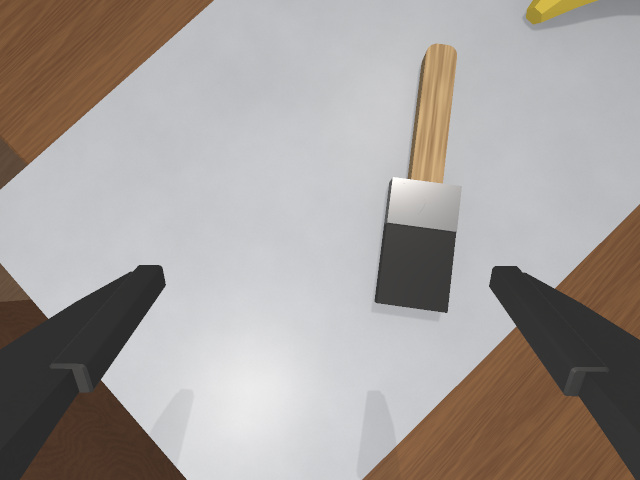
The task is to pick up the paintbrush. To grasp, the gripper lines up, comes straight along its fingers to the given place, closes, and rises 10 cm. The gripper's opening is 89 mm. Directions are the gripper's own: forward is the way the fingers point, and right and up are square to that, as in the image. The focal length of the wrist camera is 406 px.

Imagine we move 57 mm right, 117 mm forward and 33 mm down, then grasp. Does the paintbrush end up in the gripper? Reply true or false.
true

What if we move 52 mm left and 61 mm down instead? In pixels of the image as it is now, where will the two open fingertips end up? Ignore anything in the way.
[42, 430] and [303, 433]
